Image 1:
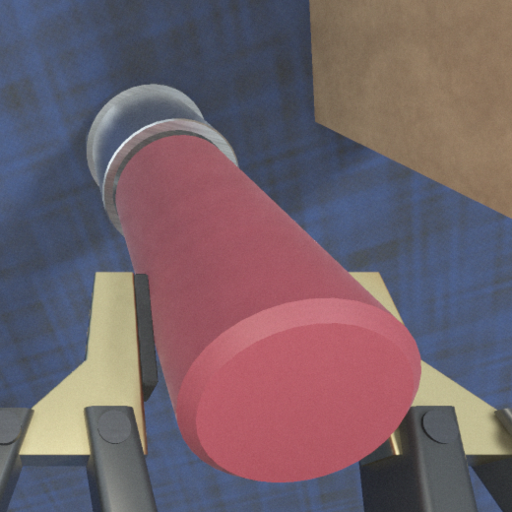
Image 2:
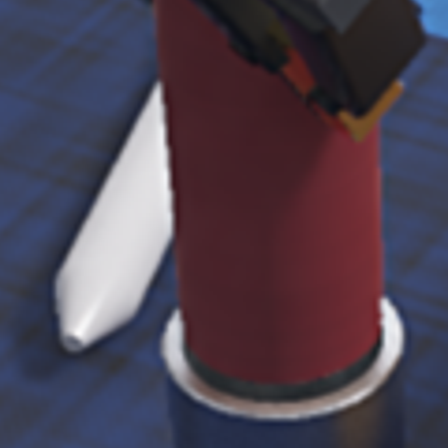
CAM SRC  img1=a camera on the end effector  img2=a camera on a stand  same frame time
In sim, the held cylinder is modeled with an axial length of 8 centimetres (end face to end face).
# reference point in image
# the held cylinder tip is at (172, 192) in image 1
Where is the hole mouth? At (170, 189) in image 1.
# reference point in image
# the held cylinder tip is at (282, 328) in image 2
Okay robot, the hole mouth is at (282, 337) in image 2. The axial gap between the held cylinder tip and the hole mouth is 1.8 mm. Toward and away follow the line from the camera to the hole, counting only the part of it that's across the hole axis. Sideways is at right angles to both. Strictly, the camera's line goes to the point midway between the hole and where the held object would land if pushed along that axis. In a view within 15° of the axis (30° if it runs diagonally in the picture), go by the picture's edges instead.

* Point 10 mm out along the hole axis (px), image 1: (178, 203)
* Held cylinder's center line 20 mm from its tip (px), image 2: (276, 219)
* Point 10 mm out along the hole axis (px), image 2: (279, 283)
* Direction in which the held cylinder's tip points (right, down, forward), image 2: [0.04, 0.78, 0.62]
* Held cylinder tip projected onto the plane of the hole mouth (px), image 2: (283, 338)
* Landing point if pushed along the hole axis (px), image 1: (171, 189)
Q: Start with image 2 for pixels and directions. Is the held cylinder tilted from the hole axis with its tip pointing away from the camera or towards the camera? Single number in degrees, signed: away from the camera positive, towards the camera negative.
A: -0.1
